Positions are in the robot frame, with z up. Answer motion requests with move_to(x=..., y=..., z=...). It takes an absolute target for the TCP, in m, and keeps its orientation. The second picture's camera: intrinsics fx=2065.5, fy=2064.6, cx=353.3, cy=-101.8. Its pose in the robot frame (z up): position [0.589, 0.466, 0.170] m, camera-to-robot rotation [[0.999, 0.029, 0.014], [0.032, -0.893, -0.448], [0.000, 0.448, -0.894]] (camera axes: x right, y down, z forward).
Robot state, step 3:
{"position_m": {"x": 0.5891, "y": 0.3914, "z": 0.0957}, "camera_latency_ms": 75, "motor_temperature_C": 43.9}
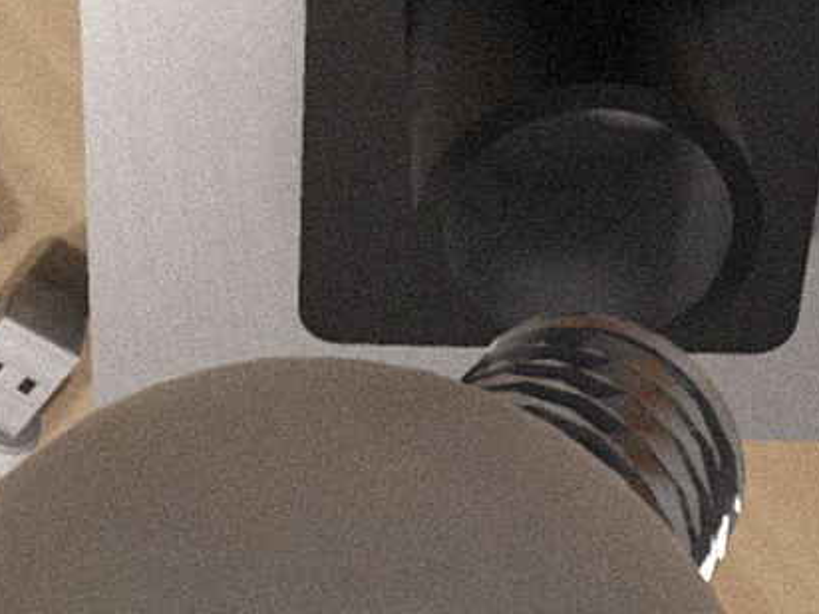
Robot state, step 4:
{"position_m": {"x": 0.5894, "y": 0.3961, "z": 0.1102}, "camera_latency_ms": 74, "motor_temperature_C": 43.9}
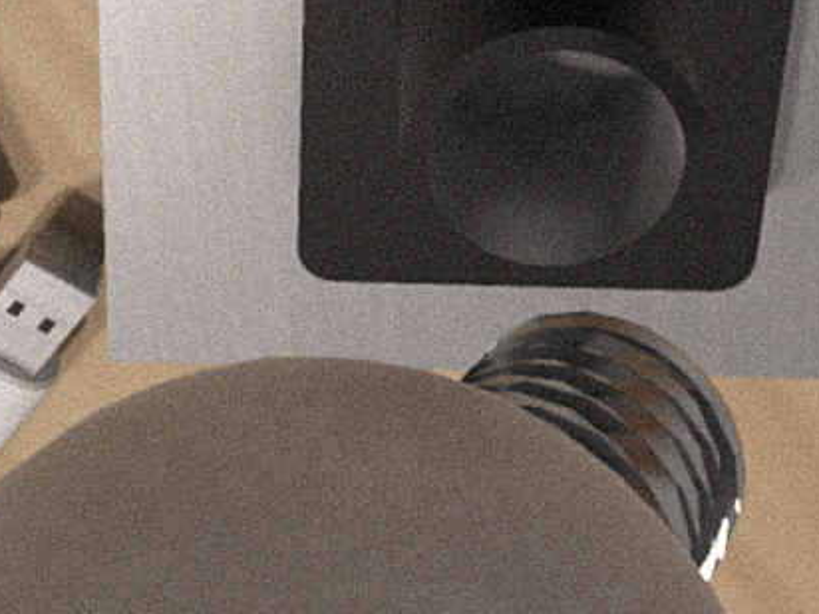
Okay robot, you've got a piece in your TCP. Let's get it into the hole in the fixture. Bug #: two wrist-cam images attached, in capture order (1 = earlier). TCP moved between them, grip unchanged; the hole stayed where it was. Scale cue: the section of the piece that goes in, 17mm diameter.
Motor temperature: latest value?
43.9 C
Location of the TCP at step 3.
{"x": 0.5891, "y": 0.3914, "z": 0.0957}
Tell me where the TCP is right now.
{"x": 0.5894, "y": 0.3961, "z": 0.1102}
